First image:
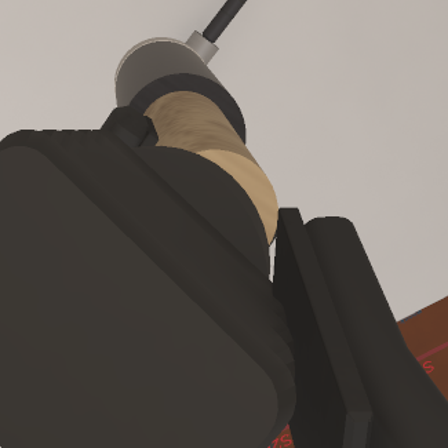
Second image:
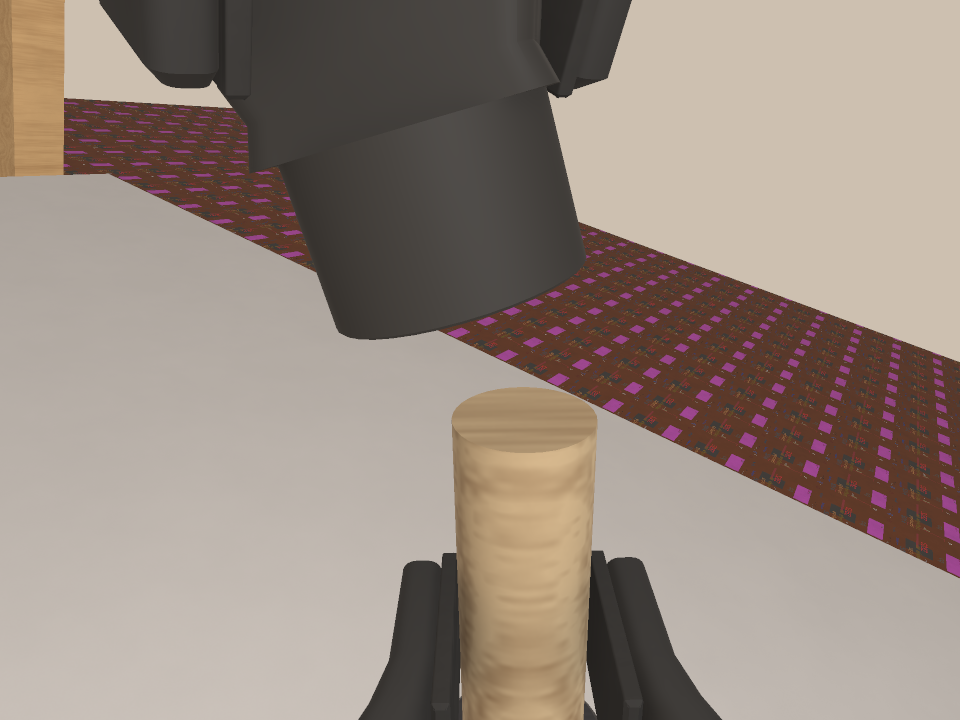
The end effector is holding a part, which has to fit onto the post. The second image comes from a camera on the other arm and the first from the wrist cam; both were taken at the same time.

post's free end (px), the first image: (215,212)
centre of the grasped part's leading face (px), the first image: (158,257)
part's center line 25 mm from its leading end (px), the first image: (127,289)
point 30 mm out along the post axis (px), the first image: (247,289)
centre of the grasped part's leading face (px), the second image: (460,290)
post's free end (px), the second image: (524,417)
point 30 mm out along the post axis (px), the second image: (525,160)
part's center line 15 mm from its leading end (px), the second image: (418,145)
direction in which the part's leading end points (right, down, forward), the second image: [0.27, 0.91, 0.31]
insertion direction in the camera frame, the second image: [0.02, 0.93, 0.37]
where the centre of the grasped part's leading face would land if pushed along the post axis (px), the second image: (465,440)
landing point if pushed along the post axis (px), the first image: (151,216)

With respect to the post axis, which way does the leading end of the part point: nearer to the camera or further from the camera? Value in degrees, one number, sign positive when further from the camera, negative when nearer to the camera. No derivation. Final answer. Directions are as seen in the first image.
+13

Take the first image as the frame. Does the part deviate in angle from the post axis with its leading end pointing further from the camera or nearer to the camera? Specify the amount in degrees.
13° further

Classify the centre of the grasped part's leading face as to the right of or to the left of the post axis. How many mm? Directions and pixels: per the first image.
8.7 mm left

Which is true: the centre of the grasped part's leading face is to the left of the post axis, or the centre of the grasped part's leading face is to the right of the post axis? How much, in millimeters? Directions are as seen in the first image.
8.7 mm left

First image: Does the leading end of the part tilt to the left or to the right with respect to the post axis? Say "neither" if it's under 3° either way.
right
